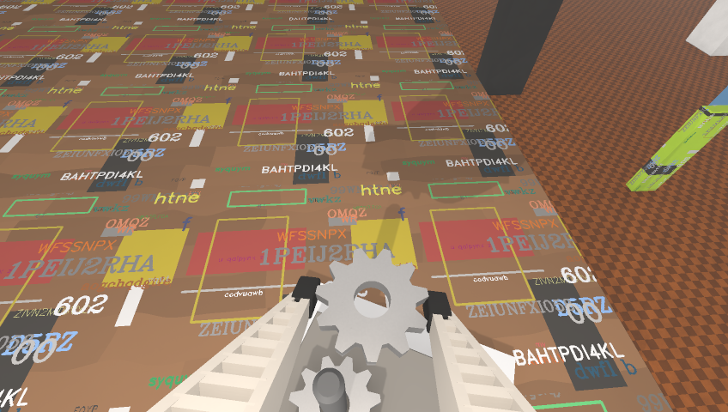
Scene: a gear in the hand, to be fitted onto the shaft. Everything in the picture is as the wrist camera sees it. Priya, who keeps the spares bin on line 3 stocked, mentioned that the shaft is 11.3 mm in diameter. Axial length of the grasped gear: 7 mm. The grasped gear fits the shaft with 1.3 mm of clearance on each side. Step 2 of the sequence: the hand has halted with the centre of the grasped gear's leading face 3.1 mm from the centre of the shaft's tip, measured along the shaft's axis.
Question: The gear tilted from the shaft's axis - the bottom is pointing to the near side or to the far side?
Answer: Far side
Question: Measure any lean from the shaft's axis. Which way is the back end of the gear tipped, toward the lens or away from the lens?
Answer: Toward the lens
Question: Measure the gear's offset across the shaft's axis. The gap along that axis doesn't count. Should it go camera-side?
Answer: Yes.
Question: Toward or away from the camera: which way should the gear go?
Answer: Toward the camera
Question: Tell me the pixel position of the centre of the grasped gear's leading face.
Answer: (371, 304)
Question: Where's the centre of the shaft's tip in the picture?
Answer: (328, 384)
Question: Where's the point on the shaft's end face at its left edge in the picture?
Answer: (317, 384)
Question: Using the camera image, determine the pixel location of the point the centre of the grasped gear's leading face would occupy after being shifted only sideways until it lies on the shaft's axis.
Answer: (327, 382)
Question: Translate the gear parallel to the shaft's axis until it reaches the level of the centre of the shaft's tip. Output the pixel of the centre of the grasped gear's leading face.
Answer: (370, 308)
